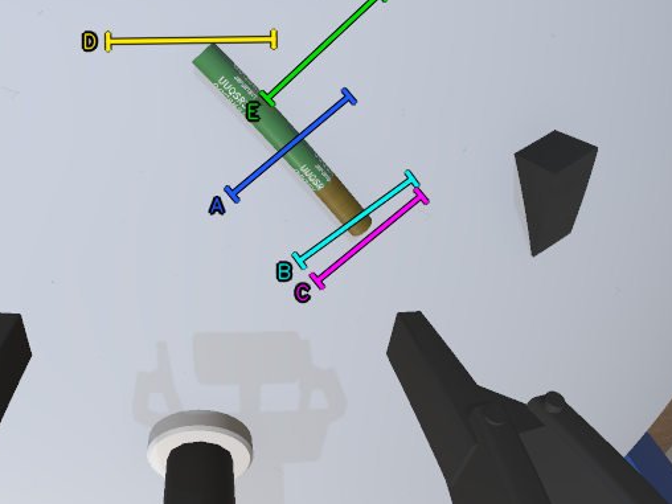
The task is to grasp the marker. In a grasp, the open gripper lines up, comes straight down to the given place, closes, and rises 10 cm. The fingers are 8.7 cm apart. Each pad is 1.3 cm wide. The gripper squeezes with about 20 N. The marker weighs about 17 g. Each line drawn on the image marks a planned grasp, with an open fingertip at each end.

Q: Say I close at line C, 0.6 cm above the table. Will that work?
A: No
